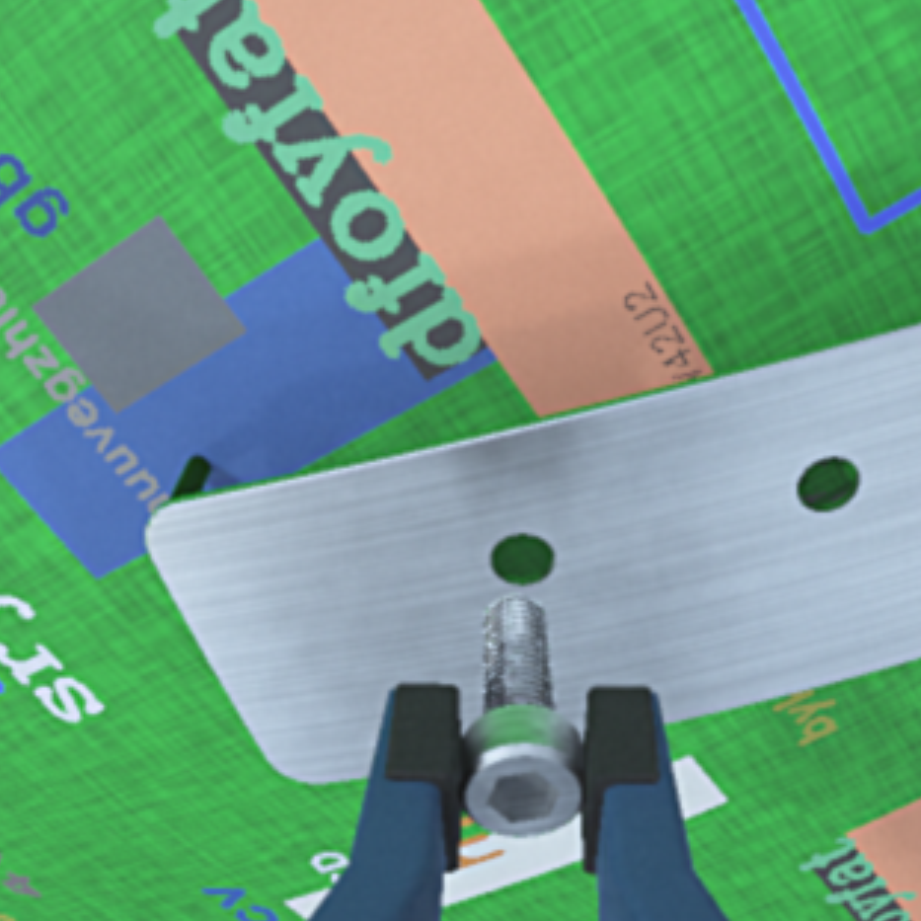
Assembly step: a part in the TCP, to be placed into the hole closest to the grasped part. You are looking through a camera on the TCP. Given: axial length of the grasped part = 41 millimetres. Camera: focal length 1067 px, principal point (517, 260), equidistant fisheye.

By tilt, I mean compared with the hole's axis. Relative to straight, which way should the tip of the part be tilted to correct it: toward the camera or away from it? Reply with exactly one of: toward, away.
toward
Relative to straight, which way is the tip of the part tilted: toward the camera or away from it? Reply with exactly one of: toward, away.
away
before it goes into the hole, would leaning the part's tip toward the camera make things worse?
no
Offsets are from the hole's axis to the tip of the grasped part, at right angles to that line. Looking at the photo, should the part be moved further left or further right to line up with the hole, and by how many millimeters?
Further right, 1.3 mm
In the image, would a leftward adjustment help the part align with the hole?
No
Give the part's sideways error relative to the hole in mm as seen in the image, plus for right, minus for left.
-1.3 mm
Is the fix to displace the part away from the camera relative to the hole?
Yes
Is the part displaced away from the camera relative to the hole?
No
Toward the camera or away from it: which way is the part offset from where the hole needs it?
Toward
